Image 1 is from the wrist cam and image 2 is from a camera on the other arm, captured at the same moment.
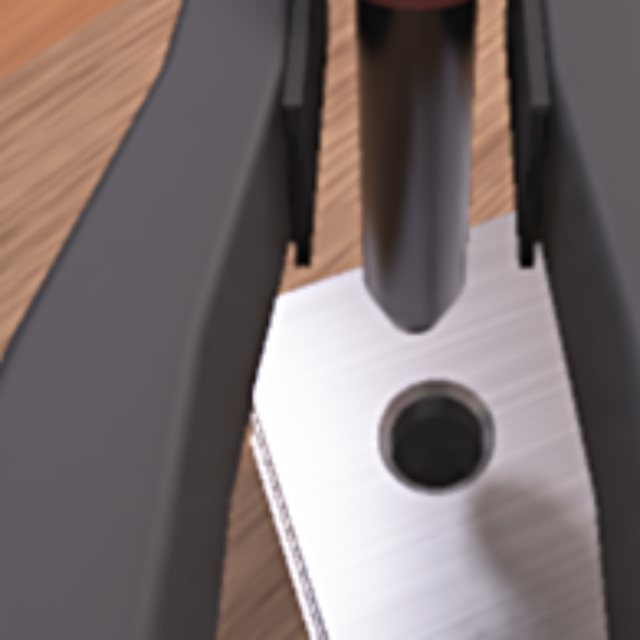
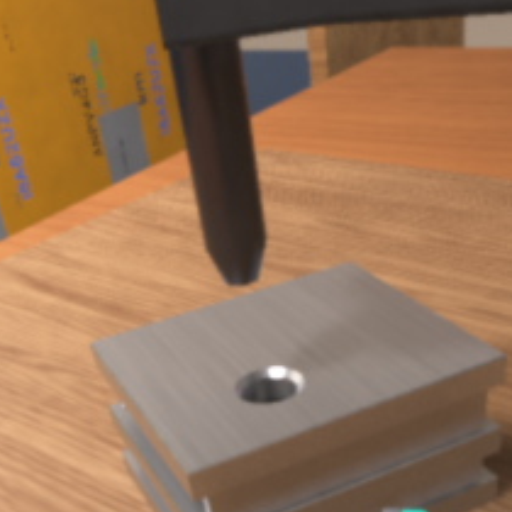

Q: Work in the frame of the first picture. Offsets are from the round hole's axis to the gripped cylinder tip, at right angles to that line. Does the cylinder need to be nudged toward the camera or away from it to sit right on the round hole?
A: Toward it
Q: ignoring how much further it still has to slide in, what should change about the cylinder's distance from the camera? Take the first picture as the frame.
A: make it closer
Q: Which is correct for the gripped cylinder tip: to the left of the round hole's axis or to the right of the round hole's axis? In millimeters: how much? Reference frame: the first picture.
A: left, 2 mm
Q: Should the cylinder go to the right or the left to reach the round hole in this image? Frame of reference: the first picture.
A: The right
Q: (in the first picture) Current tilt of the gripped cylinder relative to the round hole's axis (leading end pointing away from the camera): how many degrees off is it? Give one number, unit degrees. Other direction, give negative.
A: -0.6
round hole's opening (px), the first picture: (436, 435)
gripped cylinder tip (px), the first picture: (414, 308)
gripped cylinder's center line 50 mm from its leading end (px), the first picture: (416, 29)
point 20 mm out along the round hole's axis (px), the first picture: (431, 354)
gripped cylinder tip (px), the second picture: (241, 279)
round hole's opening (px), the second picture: (268, 385)
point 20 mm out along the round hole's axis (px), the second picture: (257, 303)
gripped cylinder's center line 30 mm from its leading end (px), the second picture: (215, 119)
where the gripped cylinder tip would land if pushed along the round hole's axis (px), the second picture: (258, 390)
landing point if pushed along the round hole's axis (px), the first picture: (421, 417)
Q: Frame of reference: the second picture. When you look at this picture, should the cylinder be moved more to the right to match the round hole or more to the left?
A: right
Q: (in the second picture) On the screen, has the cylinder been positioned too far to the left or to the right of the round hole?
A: It has been positioned too far to the left.
